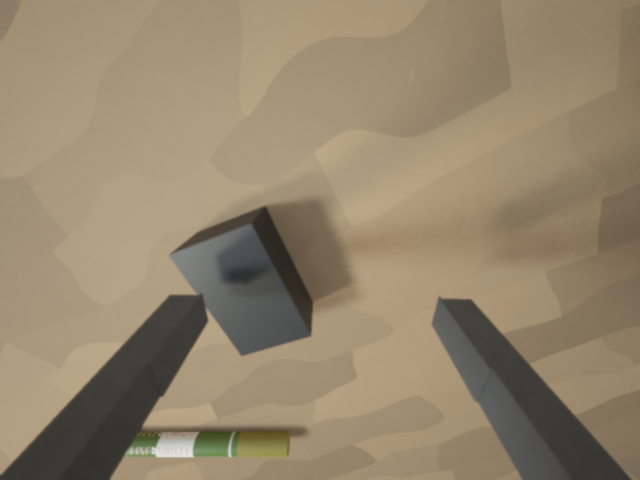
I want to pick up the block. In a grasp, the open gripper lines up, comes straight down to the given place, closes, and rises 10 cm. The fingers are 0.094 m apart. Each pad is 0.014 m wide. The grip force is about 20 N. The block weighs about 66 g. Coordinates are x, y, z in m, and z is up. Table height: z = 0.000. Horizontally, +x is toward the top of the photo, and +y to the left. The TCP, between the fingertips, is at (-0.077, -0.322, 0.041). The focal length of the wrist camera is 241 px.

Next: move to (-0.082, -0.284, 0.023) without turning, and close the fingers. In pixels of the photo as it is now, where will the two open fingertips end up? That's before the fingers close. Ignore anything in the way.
(146, 289) and (338, 292)

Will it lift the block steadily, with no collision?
Yes

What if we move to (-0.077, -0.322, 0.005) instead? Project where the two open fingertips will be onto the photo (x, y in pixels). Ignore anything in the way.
(234, 263) and (406, 266)

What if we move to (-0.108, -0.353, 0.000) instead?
(295, 303) and (448, 305)

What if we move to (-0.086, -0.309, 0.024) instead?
(199, 298) and (390, 300)

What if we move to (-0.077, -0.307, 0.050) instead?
(158, 321) and (406, 324)

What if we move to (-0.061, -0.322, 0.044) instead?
(194, 276) and (445, 280)

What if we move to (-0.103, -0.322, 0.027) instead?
(228, 328) and (412, 331)
